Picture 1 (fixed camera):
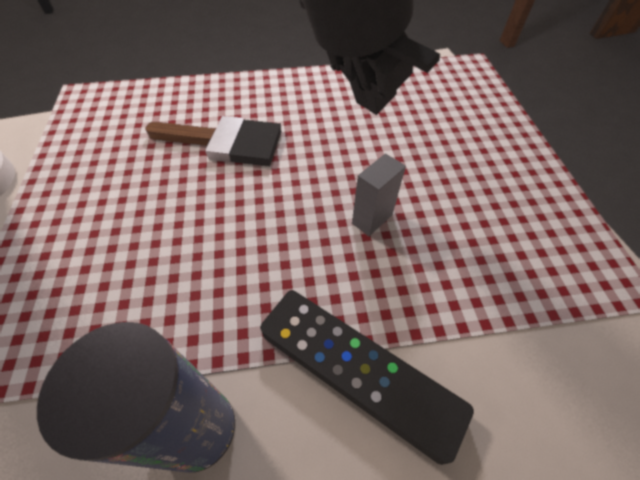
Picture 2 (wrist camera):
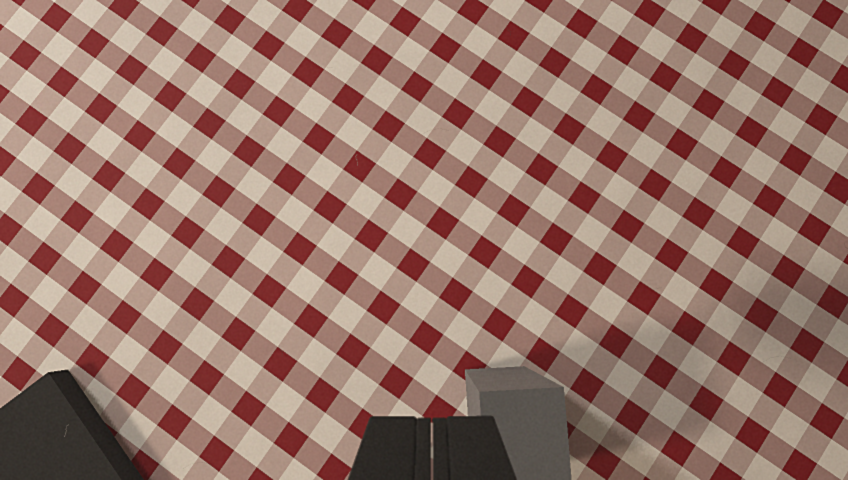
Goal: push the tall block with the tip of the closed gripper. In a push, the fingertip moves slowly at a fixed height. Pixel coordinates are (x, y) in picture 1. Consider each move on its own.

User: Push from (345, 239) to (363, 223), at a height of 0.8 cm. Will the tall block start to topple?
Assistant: No.

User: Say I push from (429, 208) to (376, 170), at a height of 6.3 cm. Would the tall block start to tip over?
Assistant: Yes

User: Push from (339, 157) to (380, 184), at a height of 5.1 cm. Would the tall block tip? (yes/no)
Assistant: yes

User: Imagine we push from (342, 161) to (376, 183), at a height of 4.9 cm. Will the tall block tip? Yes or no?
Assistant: Yes

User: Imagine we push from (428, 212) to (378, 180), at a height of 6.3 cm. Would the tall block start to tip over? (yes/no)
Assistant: yes
